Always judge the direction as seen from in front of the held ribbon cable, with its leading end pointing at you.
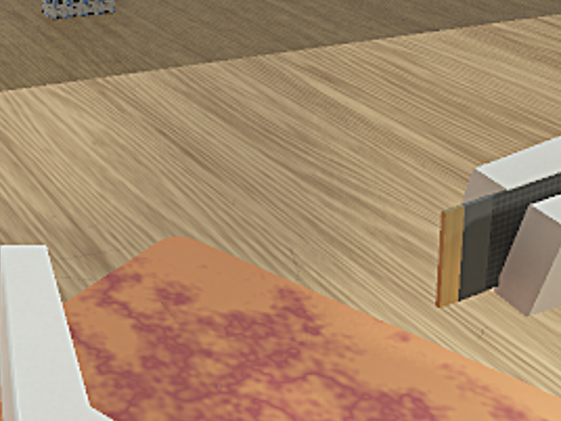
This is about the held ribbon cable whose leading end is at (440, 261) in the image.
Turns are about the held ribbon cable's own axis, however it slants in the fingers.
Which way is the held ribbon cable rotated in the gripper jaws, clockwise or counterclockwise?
counterclockwise
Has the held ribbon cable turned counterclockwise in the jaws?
yes
